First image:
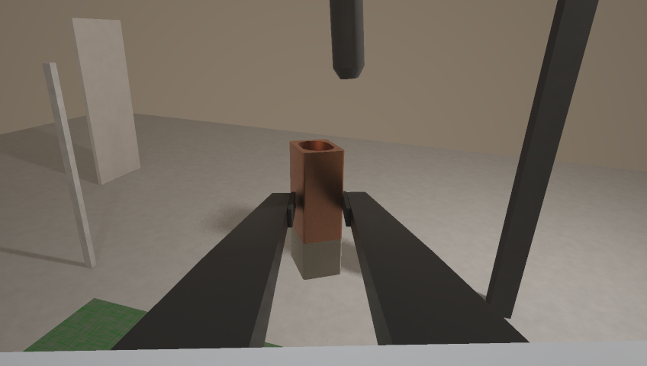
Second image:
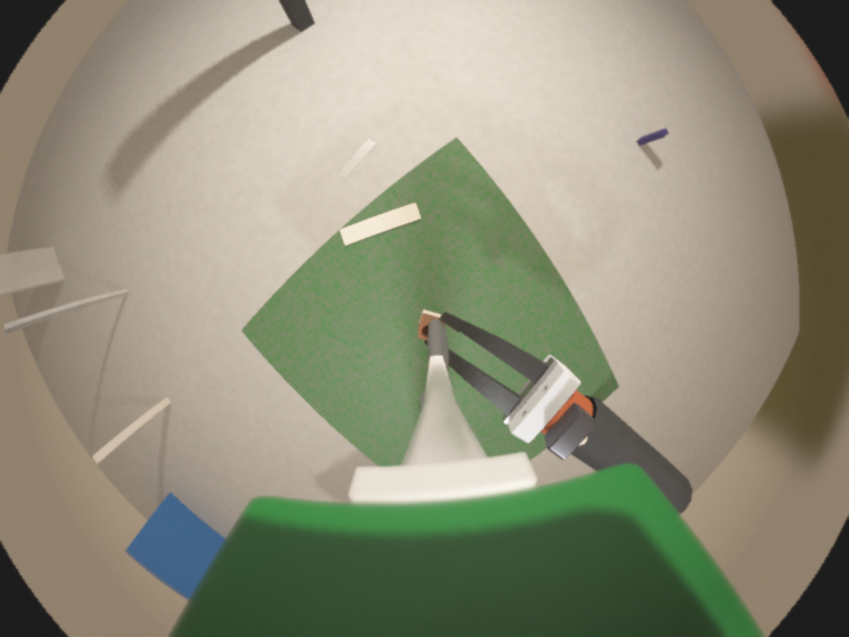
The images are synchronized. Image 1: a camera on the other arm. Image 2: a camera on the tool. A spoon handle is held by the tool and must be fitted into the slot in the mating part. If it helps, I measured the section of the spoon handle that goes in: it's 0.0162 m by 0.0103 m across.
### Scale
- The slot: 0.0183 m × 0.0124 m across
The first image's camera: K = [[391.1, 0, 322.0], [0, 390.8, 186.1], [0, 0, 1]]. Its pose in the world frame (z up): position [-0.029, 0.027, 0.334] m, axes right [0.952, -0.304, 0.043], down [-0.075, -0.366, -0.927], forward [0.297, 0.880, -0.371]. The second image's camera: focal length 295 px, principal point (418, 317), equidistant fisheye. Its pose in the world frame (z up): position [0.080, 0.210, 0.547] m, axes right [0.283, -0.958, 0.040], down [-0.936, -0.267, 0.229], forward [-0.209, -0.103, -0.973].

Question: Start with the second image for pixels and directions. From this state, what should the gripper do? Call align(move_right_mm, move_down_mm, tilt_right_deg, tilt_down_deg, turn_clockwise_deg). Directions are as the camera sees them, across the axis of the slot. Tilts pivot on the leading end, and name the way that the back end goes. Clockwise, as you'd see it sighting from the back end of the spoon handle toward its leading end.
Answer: align(-4.1, 12.3, 1, -4, -36)
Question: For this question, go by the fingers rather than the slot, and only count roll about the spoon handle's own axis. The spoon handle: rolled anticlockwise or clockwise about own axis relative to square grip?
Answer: anticlockwise
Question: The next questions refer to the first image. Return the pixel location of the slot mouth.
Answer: (315, 145)
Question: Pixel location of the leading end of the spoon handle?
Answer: (349, 77)
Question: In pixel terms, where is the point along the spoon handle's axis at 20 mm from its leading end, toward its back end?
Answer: (347, 20)
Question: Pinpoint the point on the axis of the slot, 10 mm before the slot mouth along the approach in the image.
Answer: (315, 119)
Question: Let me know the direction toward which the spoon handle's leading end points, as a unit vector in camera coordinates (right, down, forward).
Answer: [0.06, 0.94, 0.34]
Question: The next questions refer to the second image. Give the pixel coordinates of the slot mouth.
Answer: (431, 332)
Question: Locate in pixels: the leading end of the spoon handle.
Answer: (437, 326)
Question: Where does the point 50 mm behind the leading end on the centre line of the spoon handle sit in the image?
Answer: (438, 351)
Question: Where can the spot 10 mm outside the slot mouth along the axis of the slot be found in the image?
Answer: (431, 335)
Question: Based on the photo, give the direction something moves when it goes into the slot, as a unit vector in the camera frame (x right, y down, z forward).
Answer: [0.03, -0.22, 0.97]
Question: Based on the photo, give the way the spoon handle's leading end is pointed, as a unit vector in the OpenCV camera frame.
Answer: [0.05, -0.29, 0.95]
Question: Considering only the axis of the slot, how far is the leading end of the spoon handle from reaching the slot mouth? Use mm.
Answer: 25.4 mm
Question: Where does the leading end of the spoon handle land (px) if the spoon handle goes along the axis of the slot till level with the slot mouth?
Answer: (436, 319)
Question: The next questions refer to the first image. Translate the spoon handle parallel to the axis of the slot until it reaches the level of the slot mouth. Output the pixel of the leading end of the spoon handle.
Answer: (347, 144)
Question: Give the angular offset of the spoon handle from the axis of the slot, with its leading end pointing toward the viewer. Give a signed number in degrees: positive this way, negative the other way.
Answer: -2
